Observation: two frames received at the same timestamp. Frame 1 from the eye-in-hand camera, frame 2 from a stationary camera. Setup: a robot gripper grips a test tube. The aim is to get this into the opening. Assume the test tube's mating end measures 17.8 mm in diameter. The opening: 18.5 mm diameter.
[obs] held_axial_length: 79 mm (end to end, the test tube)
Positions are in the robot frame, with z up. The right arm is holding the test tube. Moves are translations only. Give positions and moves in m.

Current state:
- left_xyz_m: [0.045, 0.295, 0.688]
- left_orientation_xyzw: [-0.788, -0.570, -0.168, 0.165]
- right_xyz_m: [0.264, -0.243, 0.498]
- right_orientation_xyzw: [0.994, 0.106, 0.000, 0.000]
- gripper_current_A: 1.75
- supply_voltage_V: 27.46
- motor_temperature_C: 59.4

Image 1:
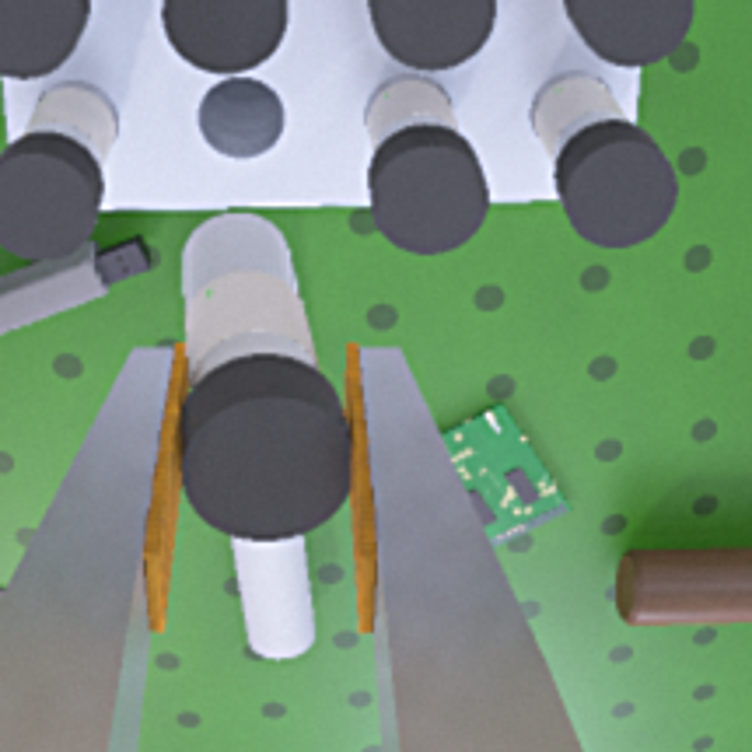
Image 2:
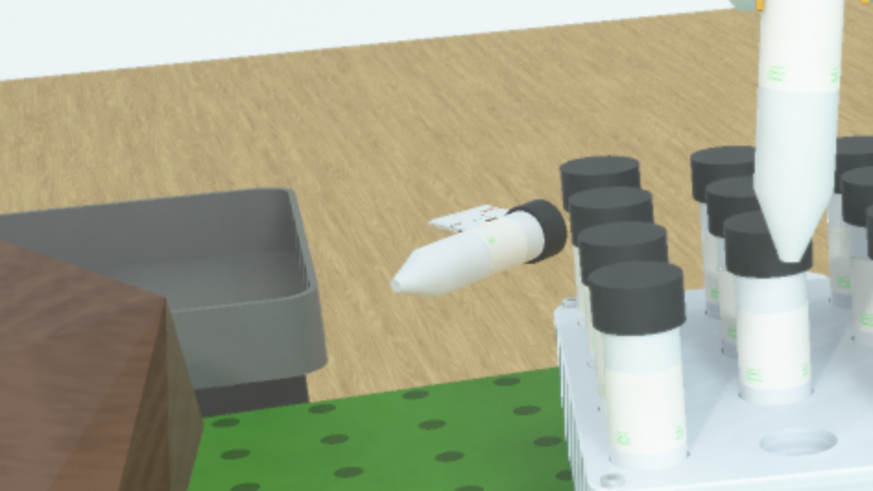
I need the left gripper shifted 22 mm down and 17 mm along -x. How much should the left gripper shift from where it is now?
[-0.017, 0.000, -0.022]
